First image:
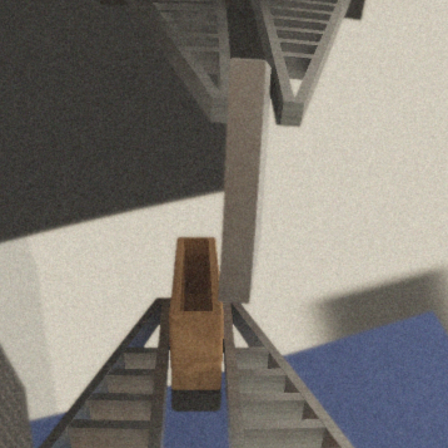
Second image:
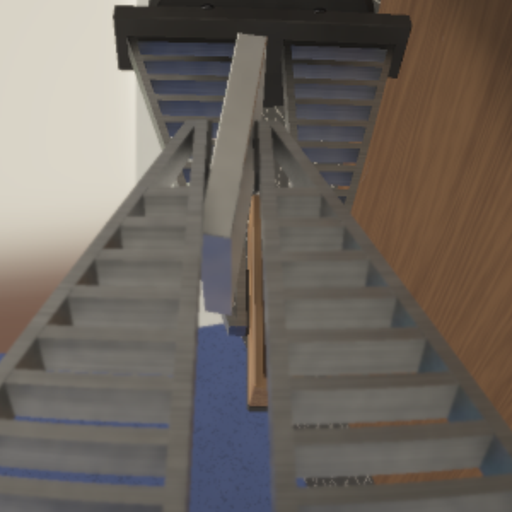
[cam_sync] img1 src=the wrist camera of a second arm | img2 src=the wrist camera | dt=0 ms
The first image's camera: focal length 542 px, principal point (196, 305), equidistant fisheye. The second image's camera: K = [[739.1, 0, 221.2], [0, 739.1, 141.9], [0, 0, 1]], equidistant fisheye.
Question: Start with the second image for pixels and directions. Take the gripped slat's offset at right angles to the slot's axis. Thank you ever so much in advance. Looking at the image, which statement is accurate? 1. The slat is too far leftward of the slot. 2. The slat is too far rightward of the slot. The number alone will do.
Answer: 1
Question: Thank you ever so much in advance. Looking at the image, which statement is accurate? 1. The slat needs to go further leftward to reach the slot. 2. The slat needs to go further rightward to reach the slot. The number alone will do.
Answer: 2
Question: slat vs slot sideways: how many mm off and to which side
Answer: 11 mm, left
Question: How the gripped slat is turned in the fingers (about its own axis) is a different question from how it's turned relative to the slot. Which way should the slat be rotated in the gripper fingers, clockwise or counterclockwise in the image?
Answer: Counterclockwise
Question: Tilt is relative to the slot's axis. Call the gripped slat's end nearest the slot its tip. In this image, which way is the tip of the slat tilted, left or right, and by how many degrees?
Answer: Right, 2 degrees
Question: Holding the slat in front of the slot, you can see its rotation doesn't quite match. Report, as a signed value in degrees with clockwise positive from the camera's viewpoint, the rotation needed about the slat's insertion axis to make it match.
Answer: -9 degrees
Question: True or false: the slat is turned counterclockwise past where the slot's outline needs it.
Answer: False
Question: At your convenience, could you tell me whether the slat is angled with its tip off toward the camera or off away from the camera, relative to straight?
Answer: Away
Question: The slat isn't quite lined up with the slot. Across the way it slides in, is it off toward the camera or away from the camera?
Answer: away
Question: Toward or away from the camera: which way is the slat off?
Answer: Away from the camera
